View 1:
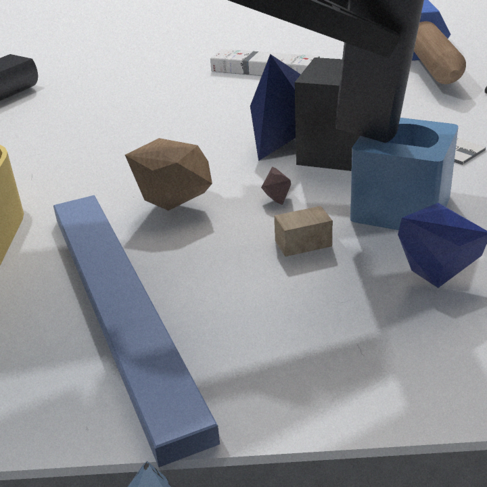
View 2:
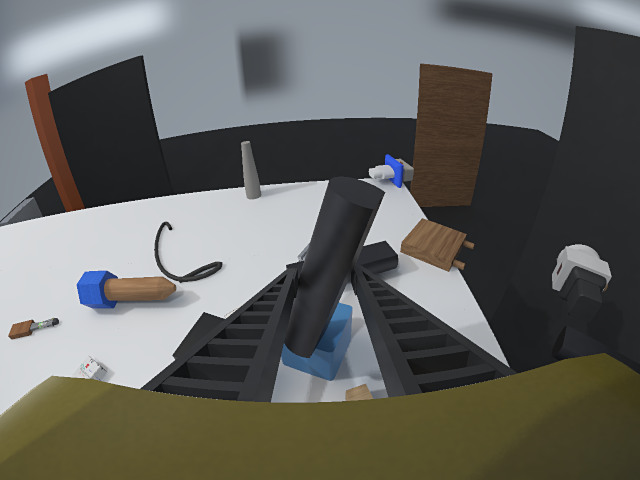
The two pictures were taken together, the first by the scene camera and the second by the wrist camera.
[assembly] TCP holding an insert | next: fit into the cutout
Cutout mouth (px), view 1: (406, 136)
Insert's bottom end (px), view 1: (366, 124)
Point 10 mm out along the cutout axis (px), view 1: (407, 117)
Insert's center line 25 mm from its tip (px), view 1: (372, 83)
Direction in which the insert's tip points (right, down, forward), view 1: [0.02, 0.63, 0.78]
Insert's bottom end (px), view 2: (305, 338)
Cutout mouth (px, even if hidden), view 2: (314, 320)
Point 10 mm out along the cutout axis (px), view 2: (313, 310)
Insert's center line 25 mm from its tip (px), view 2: (315, 312)
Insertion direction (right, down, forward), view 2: [0.04, 0.80, 0.60]
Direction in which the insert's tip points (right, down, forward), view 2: [-0.26, 0.80, 0.54]
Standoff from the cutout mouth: 4.9 mm
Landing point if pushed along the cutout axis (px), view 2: (306, 342)
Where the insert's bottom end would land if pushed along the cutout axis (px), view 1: (366, 133)
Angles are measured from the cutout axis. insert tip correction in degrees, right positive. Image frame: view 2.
17.8
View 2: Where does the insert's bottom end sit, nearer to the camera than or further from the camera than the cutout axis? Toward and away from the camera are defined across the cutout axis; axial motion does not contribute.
Nearer
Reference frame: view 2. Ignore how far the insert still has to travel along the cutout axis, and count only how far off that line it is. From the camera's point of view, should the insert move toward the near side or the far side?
Toward the far side.
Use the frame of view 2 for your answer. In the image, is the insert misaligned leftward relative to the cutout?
Yes
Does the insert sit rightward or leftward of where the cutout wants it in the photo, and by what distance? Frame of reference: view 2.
Leftward, 7.0 mm
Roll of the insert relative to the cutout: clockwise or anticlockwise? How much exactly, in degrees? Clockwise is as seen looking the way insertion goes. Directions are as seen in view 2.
1.5° clockwise
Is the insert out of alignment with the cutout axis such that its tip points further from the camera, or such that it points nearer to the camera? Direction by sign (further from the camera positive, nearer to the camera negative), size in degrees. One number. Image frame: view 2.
-0.9
